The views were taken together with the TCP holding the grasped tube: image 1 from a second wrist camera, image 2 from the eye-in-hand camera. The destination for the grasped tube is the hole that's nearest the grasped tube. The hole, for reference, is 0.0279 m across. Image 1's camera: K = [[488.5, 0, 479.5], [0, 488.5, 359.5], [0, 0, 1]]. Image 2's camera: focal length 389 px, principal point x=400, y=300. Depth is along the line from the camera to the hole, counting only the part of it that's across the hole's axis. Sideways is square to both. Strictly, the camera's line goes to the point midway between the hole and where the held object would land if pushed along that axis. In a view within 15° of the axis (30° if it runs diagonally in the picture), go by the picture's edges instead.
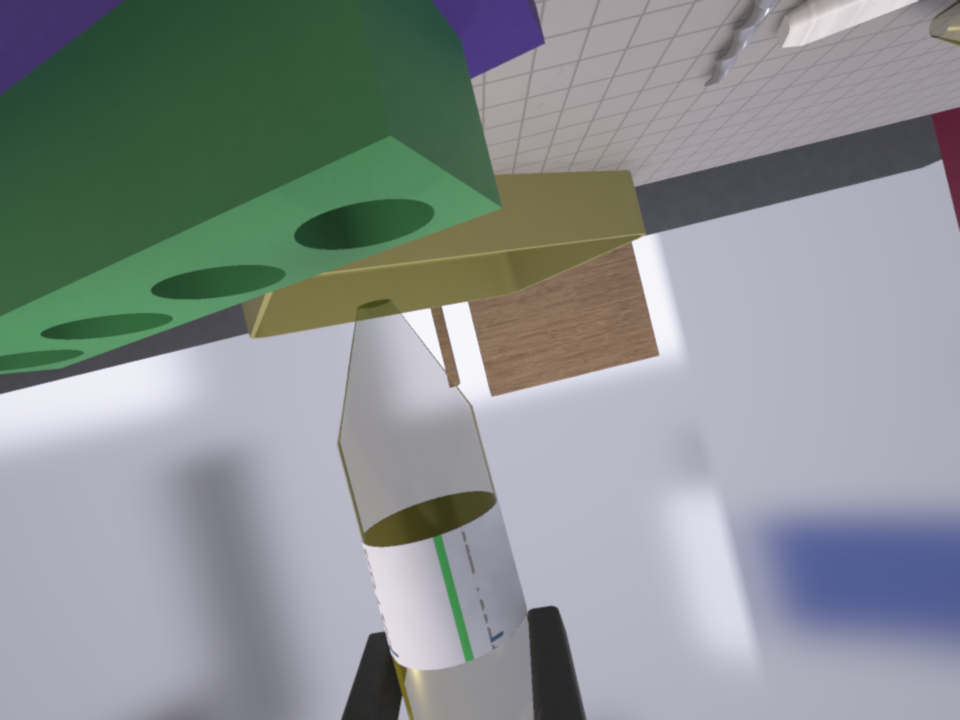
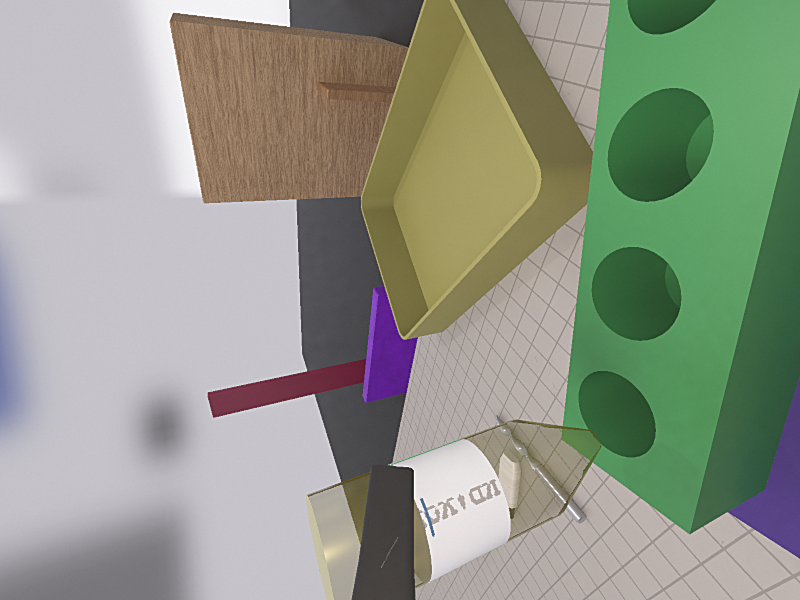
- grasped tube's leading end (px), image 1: x=374, y=304
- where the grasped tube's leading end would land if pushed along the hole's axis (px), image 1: x=353, y=220

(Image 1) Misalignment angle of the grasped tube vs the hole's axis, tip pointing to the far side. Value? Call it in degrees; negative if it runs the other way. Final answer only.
1
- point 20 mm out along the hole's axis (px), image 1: x=390, y=324
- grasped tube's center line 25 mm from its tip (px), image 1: x=408, y=433
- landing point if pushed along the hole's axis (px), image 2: x=629, y=425

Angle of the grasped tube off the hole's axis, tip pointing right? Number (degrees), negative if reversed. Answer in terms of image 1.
-1
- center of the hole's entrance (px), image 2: x=613, y=413
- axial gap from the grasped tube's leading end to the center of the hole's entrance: 16.2 mm
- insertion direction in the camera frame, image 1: [-0.24, -0.97, 0.00]
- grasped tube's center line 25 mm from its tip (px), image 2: x=525, y=468
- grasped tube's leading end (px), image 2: x=591, y=440
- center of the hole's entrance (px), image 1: x=366, y=227
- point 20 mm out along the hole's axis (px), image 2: x=567, y=429

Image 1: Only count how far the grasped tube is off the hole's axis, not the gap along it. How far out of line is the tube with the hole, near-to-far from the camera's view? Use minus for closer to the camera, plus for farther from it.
-5.6 mm

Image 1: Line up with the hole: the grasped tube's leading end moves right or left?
right
